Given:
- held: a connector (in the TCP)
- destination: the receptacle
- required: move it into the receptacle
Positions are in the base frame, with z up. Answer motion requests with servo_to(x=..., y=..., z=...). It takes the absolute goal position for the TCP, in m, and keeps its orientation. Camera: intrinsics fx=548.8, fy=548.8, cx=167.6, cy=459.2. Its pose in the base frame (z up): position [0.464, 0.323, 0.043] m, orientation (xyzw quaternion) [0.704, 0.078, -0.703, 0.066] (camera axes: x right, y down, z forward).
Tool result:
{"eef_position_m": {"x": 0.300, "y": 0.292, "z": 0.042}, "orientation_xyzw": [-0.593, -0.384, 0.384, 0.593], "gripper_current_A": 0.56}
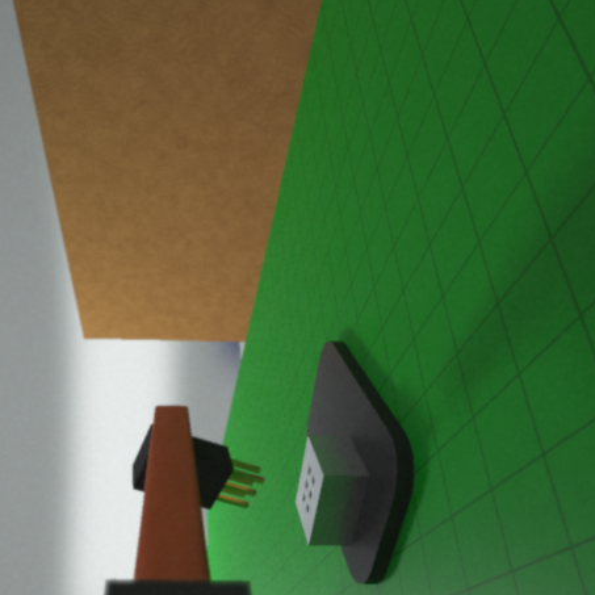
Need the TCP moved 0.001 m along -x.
servo_to(x=0.299, y=0.292, z=0.042)
